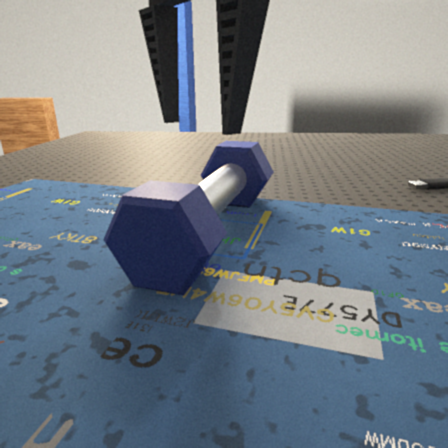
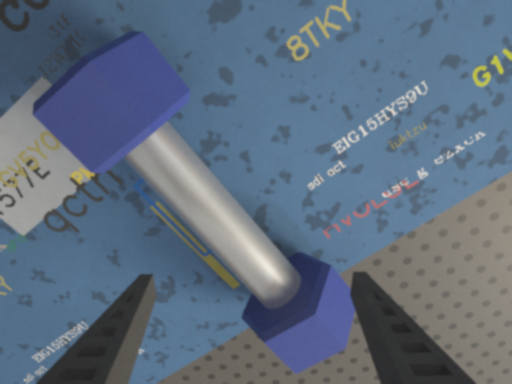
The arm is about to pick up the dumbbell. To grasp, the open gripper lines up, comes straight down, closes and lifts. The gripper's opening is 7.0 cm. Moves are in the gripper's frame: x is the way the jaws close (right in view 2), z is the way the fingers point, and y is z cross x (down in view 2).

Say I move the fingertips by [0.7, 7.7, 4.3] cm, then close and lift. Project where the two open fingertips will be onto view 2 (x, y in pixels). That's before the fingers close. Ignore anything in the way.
[203, 346] and [329, 344]

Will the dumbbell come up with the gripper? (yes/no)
no

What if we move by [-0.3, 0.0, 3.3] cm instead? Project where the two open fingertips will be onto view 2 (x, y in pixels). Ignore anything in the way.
[165, 236] and [324, 235]

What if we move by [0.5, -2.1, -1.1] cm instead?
[154, 253] and [383, 251]
